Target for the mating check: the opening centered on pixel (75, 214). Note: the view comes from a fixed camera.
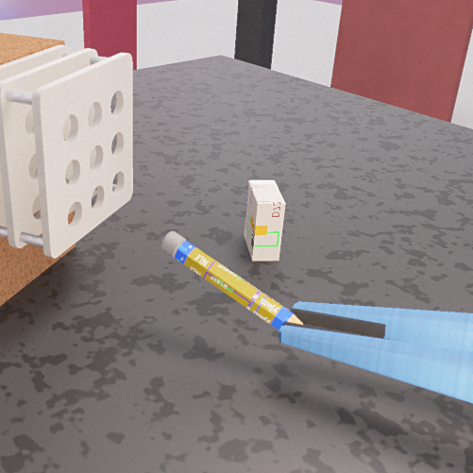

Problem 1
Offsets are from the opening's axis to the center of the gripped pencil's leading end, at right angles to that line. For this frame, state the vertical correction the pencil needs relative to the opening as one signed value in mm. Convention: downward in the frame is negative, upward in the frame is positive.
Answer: +1.3 mm
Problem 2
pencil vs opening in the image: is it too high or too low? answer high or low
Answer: low
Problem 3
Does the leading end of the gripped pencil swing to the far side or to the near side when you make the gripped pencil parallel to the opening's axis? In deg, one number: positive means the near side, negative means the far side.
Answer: -4
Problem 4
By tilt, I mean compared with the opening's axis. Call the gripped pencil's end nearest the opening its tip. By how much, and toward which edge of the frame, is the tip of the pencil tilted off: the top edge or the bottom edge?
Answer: 20° toward the top edge
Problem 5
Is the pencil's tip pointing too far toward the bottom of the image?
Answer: No
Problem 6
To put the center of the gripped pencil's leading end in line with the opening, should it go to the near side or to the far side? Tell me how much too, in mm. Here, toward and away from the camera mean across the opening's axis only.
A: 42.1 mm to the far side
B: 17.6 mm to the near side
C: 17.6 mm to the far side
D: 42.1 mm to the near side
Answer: B
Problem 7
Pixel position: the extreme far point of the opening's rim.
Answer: (81,216)
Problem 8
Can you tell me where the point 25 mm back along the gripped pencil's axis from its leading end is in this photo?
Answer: (208,268)
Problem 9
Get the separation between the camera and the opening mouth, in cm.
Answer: 32.9 cm
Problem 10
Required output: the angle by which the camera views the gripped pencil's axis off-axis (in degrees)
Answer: 74 deg
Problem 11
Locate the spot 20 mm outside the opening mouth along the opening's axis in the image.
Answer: (111,223)
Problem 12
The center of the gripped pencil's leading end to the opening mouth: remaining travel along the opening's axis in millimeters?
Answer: 41.7 mm
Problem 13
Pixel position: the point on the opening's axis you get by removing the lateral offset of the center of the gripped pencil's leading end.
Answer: (152,233)
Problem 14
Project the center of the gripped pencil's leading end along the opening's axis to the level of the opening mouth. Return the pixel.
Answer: (91,221)
